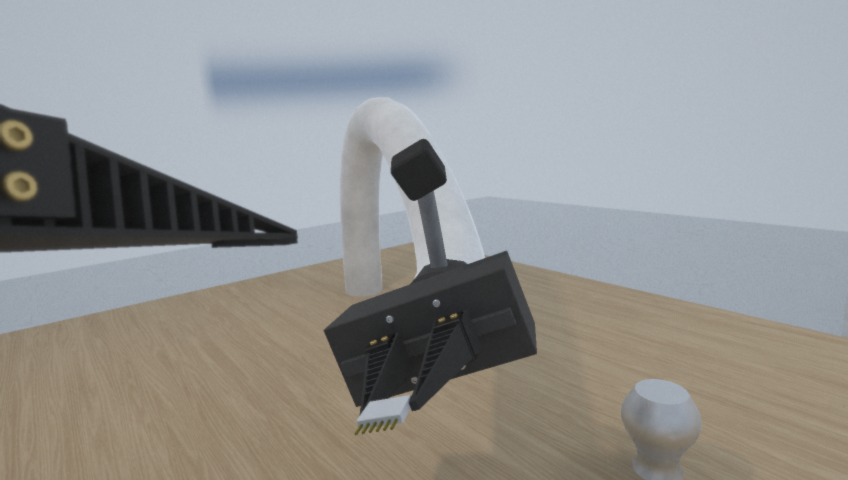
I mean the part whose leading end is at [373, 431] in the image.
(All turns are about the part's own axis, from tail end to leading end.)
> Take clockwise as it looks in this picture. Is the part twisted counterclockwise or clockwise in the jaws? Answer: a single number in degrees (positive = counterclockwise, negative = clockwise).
-6

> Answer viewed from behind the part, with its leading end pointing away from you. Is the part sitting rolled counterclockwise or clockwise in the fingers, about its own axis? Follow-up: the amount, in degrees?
6° counterclockwise

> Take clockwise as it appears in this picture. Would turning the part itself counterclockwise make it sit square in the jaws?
yes
